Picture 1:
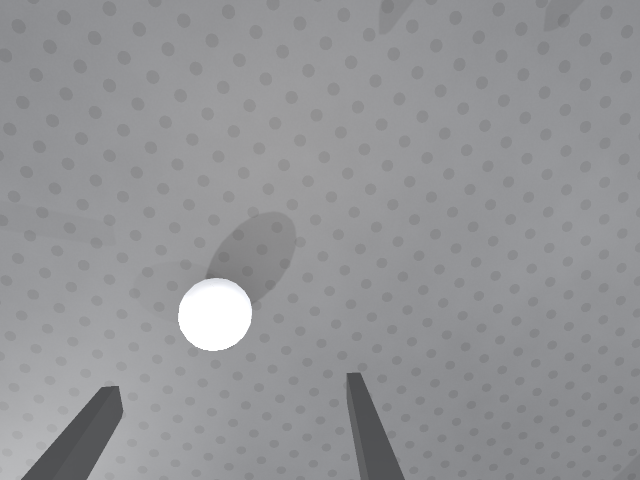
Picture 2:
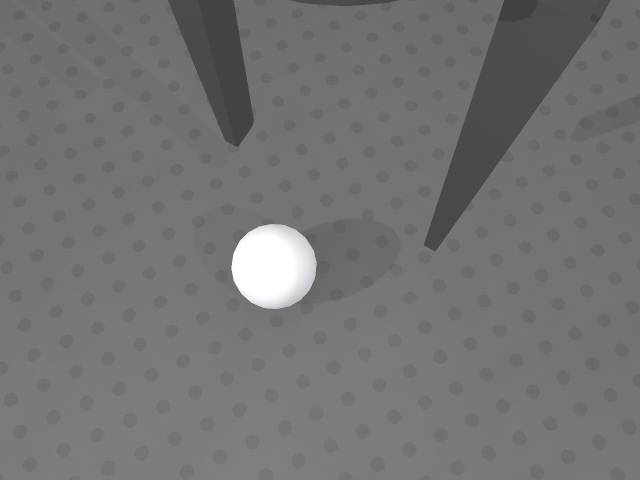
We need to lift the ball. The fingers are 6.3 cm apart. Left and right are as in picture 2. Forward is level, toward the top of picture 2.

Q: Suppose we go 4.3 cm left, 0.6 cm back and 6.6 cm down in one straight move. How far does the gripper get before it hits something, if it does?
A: All the way
